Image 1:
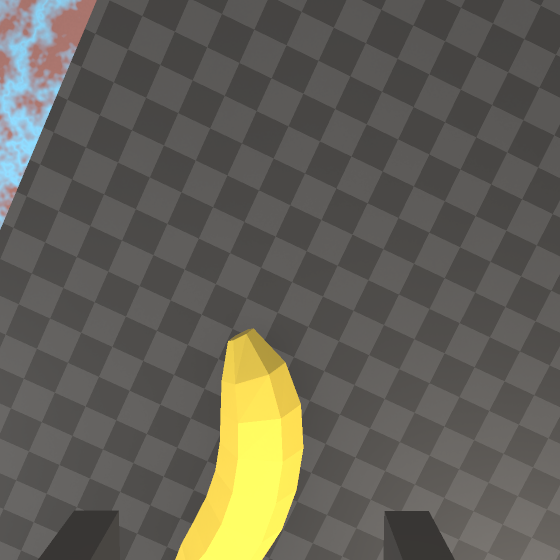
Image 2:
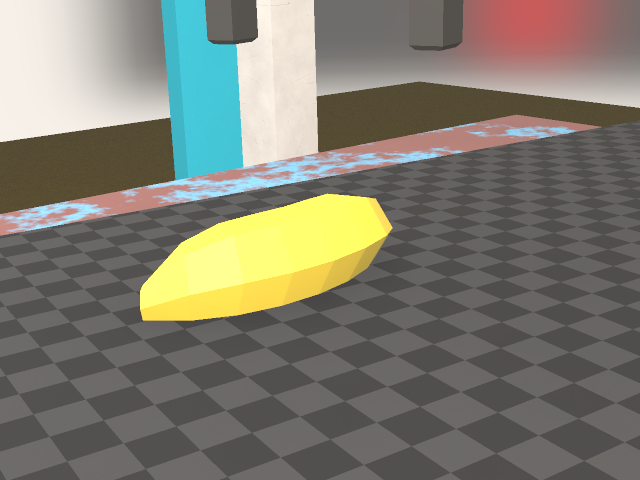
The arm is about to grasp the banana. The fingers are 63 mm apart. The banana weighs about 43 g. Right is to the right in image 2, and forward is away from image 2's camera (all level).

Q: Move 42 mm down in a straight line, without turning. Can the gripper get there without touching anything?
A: Yes.
